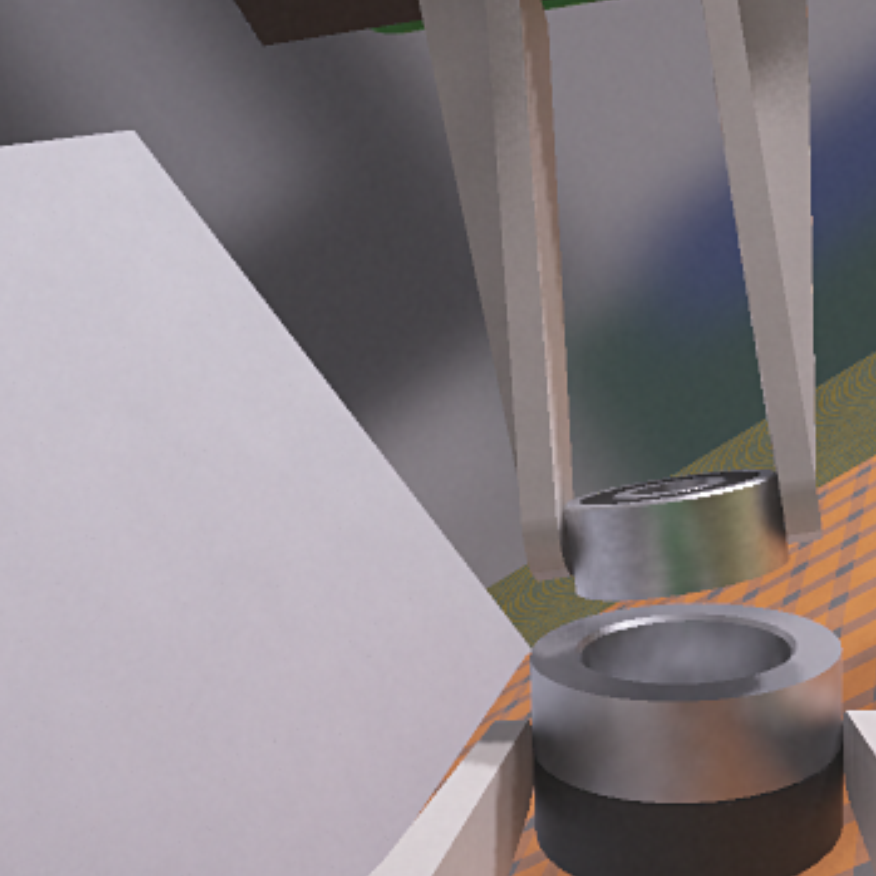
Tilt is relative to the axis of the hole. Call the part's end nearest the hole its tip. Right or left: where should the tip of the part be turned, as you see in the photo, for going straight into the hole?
left
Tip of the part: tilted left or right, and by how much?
Right by 7°
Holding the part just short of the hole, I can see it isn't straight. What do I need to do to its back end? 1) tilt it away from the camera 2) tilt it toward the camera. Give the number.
2
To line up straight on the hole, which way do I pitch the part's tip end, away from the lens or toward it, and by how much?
Away from the lens, 4°
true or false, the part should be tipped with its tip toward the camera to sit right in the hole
false
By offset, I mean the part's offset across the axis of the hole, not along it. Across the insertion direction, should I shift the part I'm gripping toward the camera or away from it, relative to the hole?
I should shift it away from the camera.
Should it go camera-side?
No.
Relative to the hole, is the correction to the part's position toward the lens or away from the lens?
Away from the lens
